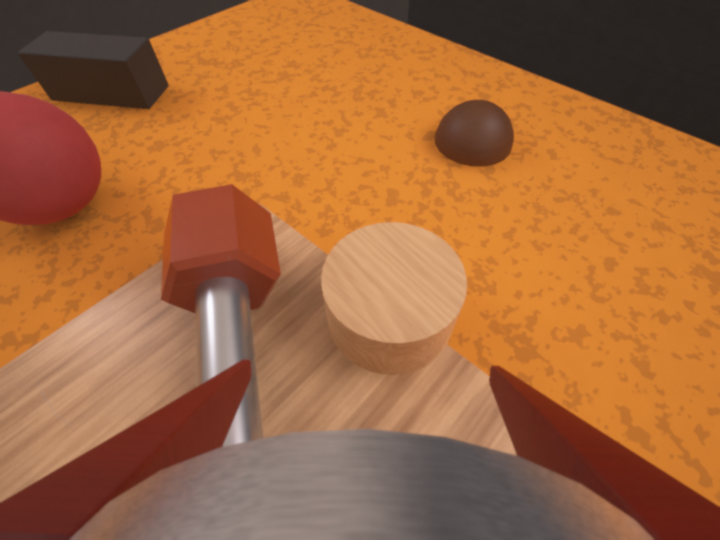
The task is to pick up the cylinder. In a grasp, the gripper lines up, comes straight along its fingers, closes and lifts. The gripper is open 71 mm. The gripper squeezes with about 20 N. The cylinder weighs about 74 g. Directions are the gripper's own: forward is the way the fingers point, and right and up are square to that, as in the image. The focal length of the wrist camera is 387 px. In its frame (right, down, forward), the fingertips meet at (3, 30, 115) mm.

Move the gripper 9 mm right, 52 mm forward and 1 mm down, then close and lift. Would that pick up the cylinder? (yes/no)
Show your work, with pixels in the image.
Open fingertips: (307, 311) and (473, 314)
Their height above the table: 36 mm
Way in: clear.
The fingers overlap it by 4 mm from their tips.
They meet a corner or a slope.
That's too steep for friction to hold.
Answer: no

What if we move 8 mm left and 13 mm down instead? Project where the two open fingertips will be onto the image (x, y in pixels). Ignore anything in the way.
(227, 405) and (458, 412)

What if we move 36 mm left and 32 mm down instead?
(147, 453) and (366, 460)

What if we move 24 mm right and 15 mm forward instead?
(334, 347) and (548, 352)

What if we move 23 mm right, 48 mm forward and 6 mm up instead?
(341, 297) and (514, 300)

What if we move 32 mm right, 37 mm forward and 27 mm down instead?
(359, 385) and (535, 390)
